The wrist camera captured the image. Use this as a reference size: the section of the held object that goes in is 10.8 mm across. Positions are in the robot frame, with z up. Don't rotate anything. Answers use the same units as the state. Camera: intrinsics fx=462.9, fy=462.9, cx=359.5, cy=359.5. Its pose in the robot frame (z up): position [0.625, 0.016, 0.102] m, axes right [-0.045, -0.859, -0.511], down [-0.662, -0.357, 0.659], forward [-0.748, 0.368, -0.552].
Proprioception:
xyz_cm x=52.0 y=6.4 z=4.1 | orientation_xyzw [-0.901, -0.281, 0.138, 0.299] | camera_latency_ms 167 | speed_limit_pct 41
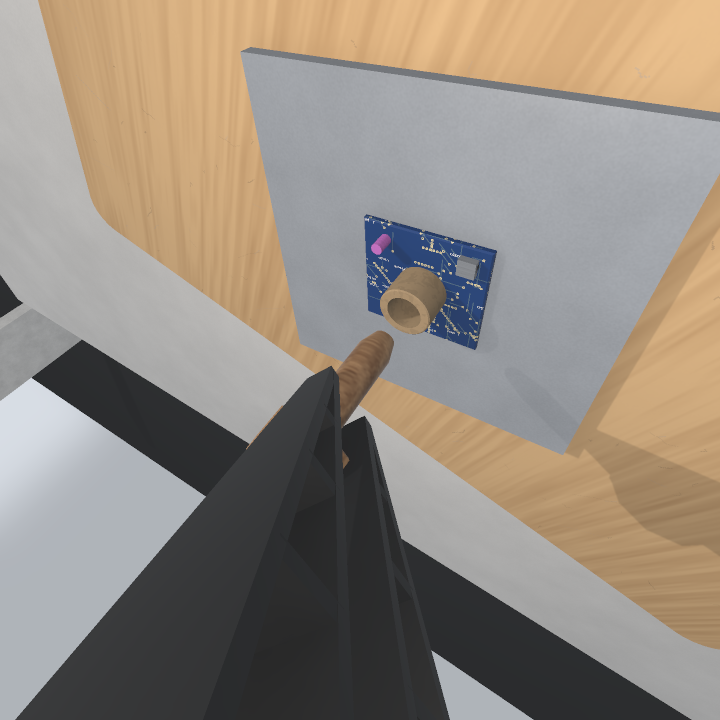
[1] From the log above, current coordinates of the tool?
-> x=52.0 y=6.4 z=4.1
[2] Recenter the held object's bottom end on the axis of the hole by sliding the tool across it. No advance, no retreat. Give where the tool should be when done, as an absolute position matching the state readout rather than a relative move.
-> x=52.0 y=6.4 z=4.1
